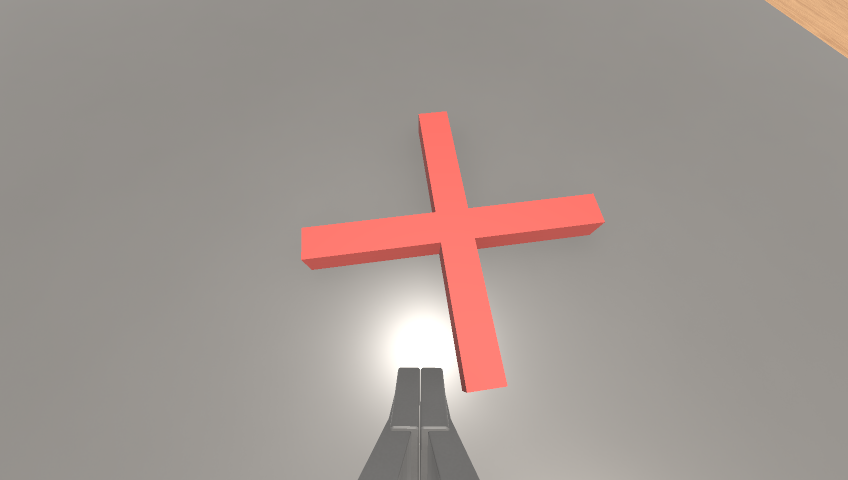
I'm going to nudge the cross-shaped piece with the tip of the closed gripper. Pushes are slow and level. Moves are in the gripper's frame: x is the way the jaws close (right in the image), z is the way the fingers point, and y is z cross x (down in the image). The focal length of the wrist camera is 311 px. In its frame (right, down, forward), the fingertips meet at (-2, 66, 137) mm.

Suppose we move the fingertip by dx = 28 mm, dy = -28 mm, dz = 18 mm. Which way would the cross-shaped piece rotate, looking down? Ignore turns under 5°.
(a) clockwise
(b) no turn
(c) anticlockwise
c
